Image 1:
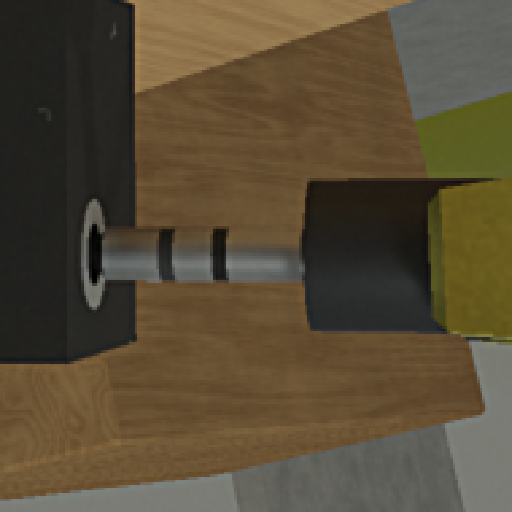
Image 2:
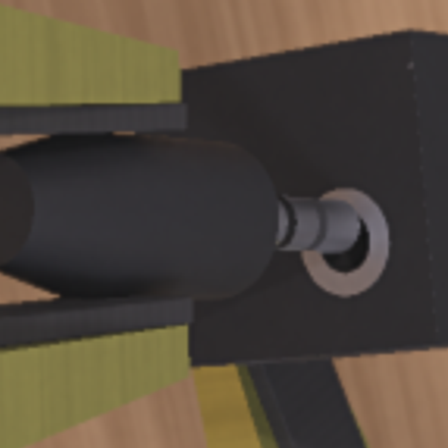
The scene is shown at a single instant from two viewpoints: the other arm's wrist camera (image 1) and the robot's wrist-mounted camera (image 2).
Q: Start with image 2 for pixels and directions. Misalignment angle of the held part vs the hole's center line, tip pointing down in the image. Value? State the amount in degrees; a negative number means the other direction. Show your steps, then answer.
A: Tip at (342, 226)
30 mm back along its center line: (46, 212)
If it were straight, that would be at (46, 221)
The difference has a component of 8.7 px up in the image
At about 17.4 px/mm, that's 8.7 / 17.4 = 0.5 mm
Its back end leans asin(0.5 / 30) = 1° that way, so its tip points down in the image
So: 1
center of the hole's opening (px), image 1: (93, 254)
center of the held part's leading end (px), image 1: (99, 253)
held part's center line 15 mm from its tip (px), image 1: (327, 255)
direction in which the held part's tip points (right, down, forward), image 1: [-0.97, 0.02, 0.24]
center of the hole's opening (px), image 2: (344, 242)
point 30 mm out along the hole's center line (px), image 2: (49, 239)
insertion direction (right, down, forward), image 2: [0.60, 0.07, 0.80]
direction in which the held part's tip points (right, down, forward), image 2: [0.60, 0.08, 0.80]
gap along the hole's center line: 0.2 mm
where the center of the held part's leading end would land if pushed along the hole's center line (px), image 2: (343, 226)
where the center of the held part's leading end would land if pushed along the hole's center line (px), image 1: (97, 253)
